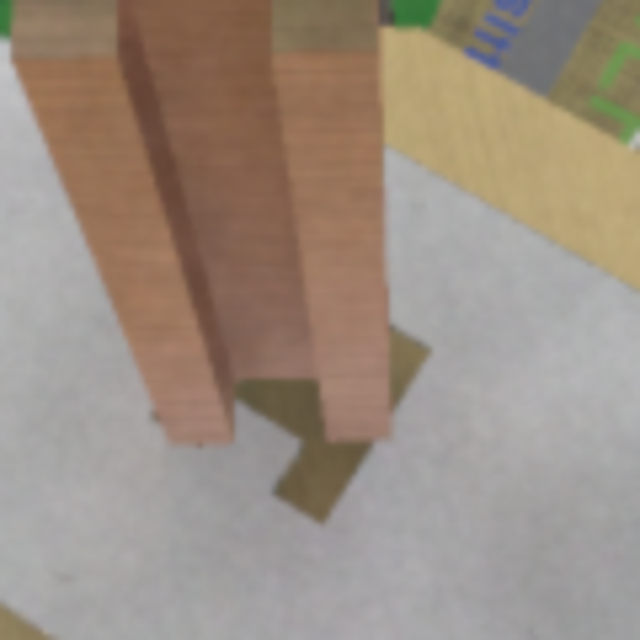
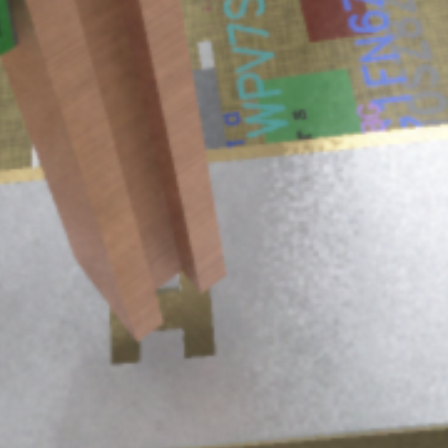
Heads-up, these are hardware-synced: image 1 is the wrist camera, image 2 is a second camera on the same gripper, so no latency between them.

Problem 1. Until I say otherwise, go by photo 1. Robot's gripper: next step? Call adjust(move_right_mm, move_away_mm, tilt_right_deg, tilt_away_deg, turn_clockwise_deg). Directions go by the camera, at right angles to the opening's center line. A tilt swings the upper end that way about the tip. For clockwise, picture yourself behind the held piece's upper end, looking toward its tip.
adjust(0.1, -0.1, 0, 1, 33)
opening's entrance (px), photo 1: [291, 382]
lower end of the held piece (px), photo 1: [280, 333]
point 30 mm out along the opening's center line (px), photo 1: [275, 306]
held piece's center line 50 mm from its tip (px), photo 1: [251, 179]
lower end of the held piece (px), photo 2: [150, 268]
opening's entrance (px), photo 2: [159, 309]
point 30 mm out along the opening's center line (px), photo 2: [143, 245]
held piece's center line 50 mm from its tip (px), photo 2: [114, 137]
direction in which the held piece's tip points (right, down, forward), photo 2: [0.13, 0.68, 0.72]
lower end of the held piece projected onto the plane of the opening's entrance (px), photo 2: [160, 309]
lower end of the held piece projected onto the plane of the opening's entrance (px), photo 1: [290, 382]
